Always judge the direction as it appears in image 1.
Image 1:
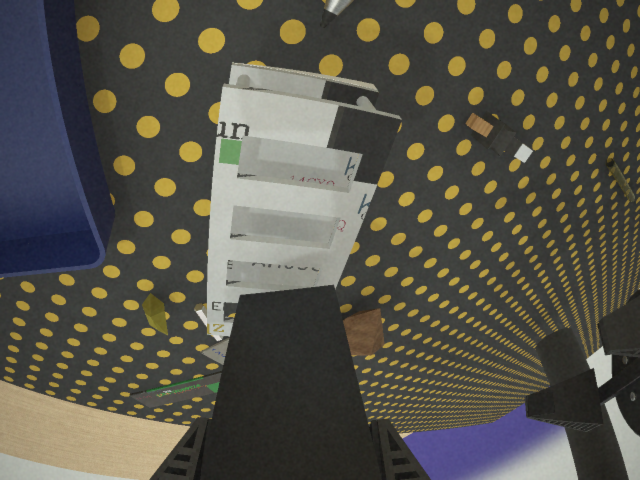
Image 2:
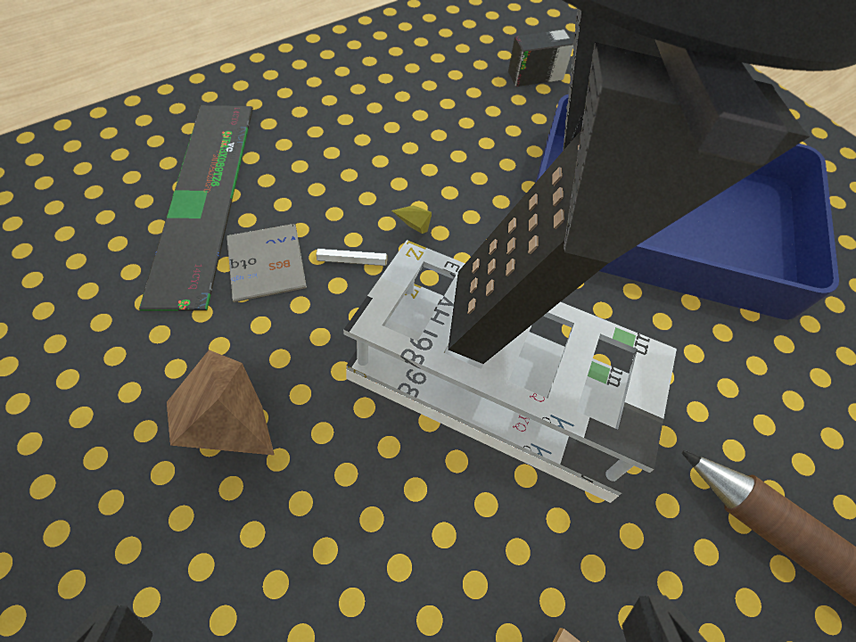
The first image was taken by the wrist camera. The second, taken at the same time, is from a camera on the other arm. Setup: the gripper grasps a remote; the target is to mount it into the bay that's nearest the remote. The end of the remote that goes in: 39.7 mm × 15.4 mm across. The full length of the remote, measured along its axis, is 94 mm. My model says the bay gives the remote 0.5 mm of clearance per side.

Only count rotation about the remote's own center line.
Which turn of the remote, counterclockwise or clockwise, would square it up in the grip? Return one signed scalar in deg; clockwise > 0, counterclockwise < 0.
4.6
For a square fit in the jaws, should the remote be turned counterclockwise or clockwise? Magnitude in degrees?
Clockwise, 4.6°
